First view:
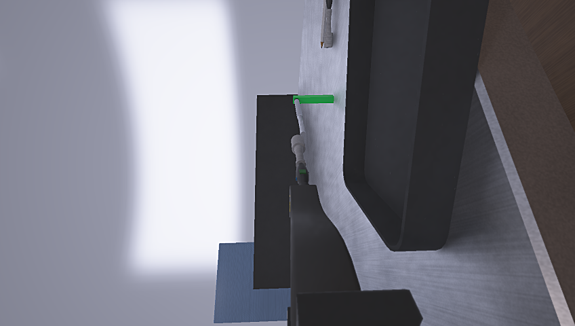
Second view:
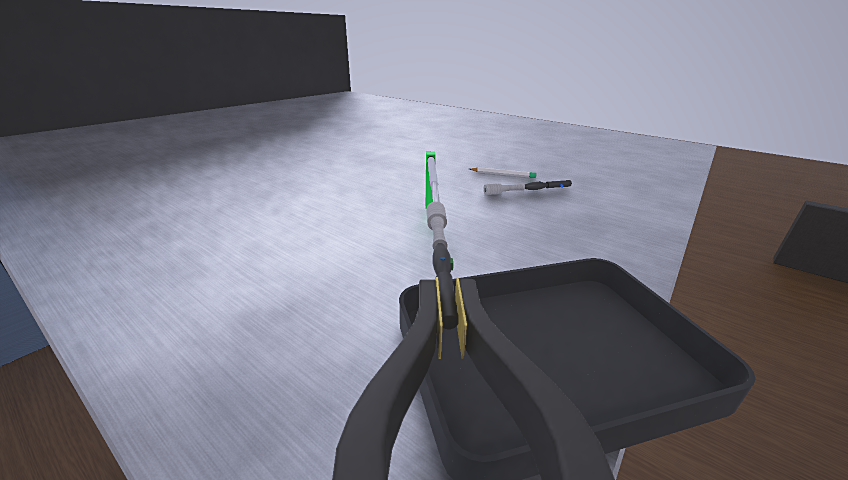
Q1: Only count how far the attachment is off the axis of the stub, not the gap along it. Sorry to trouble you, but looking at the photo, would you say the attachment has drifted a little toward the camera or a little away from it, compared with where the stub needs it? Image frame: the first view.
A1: away
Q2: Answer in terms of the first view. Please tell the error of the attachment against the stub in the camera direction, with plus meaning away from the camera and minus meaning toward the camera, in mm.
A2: +1 mm
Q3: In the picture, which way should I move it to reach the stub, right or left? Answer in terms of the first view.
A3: right
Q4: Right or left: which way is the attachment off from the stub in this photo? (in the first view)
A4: It's off to the left.
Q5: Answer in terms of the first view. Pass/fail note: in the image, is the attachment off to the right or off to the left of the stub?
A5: Off to the left
